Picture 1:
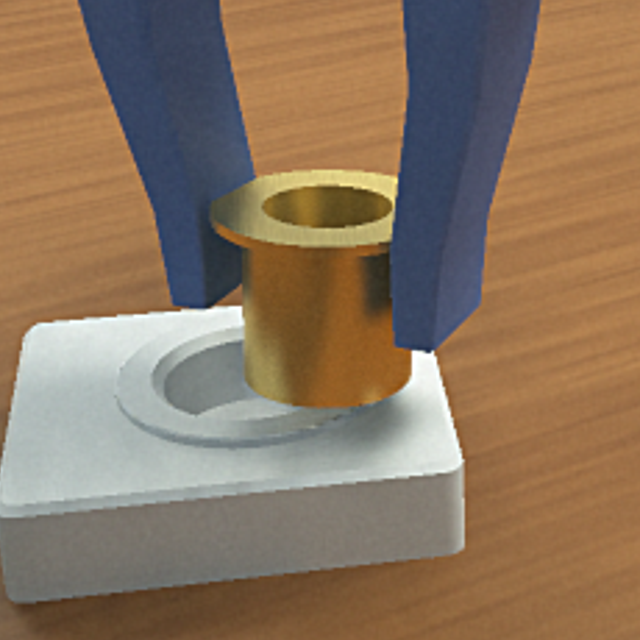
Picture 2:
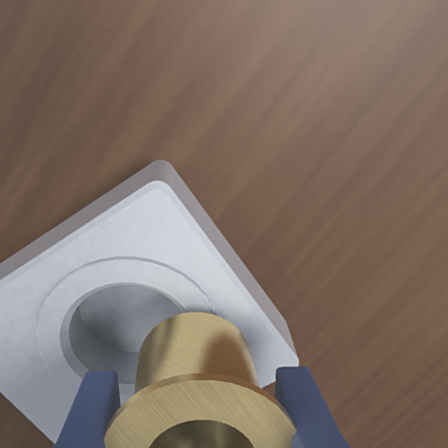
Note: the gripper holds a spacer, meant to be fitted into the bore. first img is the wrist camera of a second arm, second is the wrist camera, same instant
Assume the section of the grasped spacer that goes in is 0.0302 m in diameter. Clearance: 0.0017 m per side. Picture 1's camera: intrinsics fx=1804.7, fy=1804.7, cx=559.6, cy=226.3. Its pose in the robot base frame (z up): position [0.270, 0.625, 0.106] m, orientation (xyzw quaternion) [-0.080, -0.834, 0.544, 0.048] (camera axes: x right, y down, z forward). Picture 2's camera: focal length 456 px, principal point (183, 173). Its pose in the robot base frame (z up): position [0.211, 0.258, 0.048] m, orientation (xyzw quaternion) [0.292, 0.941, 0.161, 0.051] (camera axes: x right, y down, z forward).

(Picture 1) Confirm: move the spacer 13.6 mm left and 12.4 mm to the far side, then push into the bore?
No. Swing the spacer's tail end 3° left and 3° to the near side, pivoting on its leading end. Then make that move, and slide it straight in.
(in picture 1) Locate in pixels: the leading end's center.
(328, 372)
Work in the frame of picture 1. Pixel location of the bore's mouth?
(253, 369)
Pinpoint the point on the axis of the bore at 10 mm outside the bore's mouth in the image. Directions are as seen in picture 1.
(249, 321)
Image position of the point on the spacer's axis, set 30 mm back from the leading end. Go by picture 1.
(328, 216)
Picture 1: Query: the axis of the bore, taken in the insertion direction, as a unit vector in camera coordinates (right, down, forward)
[0.01, 0.92, 0.40]
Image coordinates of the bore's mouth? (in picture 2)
(128, 341)
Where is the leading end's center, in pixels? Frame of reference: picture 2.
(194, 362)
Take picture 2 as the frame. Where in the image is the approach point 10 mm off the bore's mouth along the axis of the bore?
(123, 368)
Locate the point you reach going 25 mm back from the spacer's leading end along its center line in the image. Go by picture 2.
(199, 438)
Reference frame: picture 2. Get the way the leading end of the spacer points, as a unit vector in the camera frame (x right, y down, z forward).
[-0.01, -0.25, 0.97]
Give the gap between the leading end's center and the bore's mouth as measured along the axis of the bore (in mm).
4.7 mm
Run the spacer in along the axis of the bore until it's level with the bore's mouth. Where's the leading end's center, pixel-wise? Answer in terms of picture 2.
(194, 350)
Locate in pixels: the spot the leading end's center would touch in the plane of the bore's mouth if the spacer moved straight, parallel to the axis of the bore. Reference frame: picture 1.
(329, 394)
